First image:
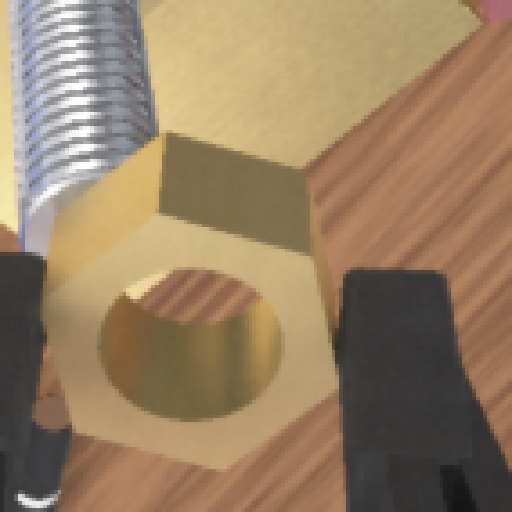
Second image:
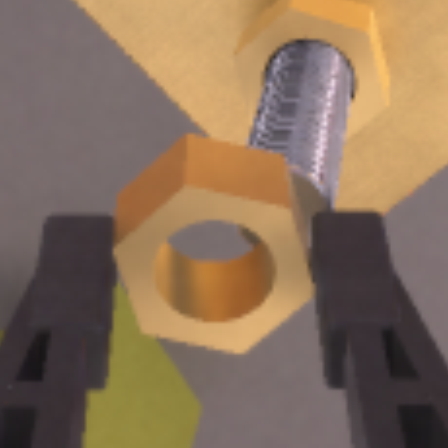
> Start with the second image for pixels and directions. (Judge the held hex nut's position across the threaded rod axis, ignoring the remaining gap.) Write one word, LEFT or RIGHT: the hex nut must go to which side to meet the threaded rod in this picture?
RIGHT
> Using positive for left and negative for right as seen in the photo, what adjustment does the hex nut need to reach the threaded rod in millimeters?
-7.3 mm
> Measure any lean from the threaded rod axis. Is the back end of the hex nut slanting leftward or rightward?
It slants rightward.
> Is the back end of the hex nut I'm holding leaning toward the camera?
No.
